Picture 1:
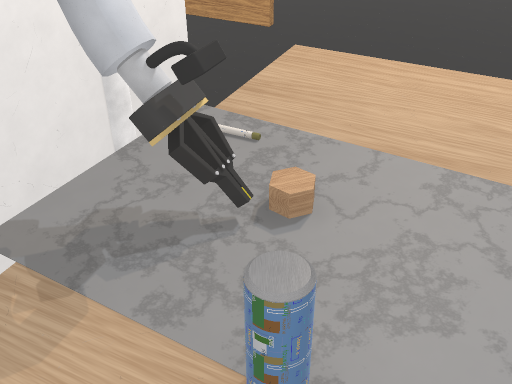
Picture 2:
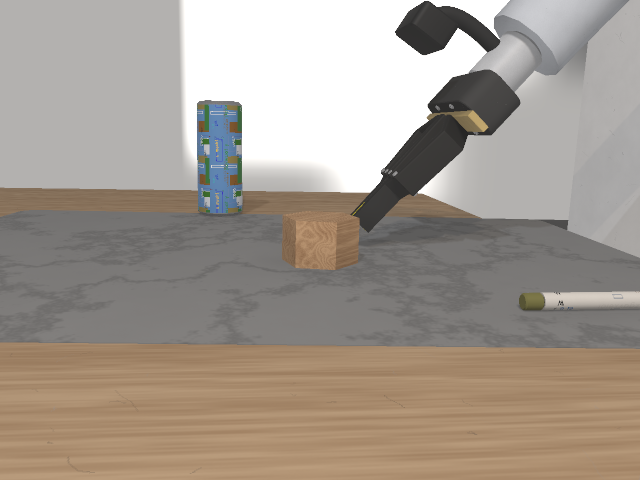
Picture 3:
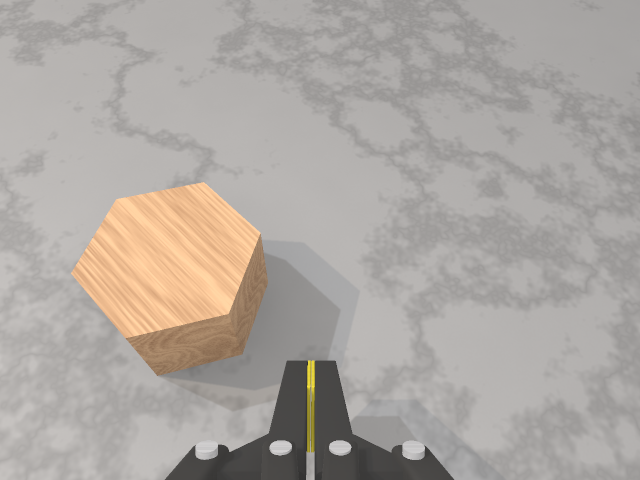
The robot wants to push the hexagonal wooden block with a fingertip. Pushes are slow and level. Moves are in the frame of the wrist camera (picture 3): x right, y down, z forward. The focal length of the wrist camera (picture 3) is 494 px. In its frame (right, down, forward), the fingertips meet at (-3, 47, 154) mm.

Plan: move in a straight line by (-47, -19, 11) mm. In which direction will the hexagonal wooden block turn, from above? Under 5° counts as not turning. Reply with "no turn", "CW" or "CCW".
CW

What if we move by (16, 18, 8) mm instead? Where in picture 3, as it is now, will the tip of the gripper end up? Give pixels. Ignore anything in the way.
(360, 437)

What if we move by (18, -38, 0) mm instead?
(370, 267)

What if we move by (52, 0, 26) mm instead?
(456, 369)
